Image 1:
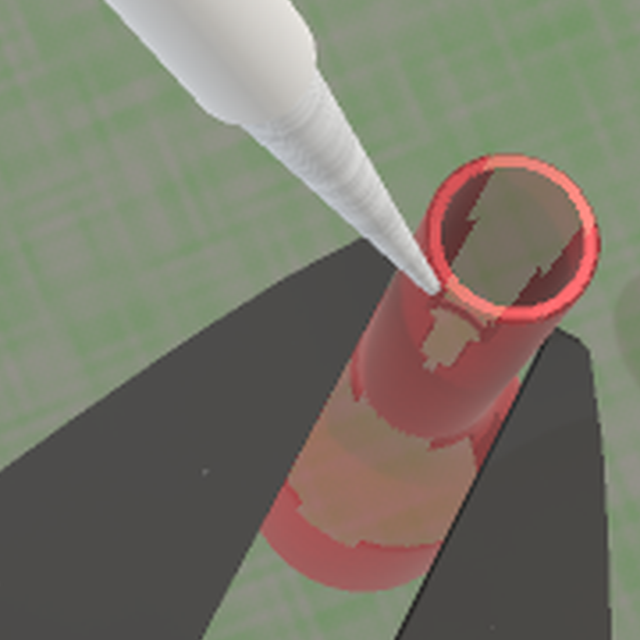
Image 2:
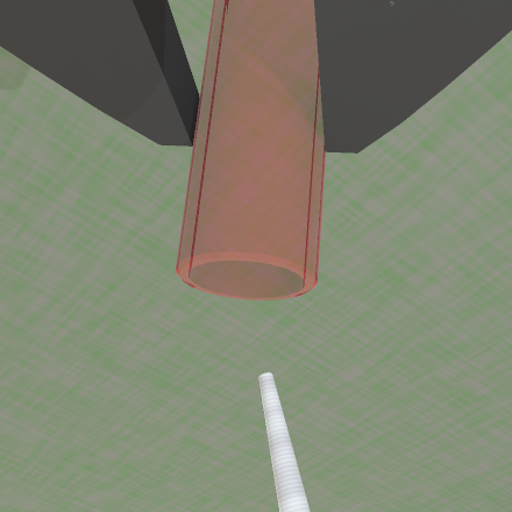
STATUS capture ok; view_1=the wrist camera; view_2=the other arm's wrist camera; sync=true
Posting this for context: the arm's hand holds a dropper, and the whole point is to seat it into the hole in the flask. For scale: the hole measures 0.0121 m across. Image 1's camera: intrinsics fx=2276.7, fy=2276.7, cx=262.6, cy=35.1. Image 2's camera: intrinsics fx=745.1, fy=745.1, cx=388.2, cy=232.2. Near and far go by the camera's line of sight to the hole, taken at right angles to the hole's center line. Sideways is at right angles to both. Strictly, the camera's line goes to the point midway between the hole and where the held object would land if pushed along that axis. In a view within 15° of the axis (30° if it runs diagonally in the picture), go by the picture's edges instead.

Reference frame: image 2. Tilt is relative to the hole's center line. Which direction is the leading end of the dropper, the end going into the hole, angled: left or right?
left
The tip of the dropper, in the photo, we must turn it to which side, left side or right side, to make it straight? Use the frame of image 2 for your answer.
right
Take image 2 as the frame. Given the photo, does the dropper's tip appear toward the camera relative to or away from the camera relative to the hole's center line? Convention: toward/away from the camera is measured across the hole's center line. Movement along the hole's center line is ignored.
toward
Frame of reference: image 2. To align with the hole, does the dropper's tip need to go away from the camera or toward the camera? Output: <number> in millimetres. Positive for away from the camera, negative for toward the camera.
11.1
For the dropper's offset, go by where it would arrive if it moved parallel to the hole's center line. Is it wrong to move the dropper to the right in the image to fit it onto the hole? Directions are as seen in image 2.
Yes
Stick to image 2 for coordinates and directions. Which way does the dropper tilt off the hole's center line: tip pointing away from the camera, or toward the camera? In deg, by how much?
11° away
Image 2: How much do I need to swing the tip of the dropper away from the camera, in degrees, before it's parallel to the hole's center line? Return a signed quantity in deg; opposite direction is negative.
-11
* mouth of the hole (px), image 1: [513, 236]
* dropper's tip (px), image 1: [432, 286]
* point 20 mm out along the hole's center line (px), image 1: [558, 165]
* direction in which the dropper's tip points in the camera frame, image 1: [0.26, 0.34, 0.90]
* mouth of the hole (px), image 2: [247, 280]
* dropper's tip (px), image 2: [265, 375]
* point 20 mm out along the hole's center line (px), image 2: [227, 479]
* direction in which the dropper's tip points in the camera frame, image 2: [-0.28, -0.83, 0.49]
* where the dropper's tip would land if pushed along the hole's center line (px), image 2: [276, 245]
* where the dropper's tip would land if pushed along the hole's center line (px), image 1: [411, 323]
